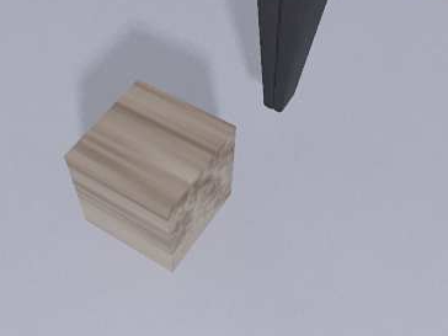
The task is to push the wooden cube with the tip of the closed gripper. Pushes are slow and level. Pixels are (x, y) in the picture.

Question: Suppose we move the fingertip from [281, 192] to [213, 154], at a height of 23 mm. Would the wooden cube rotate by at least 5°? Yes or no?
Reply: Yes
